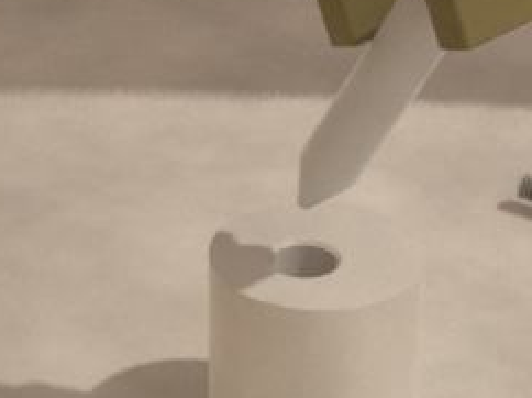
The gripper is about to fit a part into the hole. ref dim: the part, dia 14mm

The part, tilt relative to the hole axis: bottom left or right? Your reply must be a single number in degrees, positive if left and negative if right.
24
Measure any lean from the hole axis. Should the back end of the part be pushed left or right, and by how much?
Left, 24°
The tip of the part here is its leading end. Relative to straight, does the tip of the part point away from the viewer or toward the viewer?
away
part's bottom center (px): (304, 203)
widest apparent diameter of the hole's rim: 68 px
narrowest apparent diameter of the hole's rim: 34 px
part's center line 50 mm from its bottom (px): (409, 44)
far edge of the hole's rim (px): (304, 241)
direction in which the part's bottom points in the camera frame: [-0.48, 0.65, 0.60]
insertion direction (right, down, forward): [-0.06, 0.87, 0.48]
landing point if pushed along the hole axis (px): (302, 260)
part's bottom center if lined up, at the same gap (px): (305, 202)
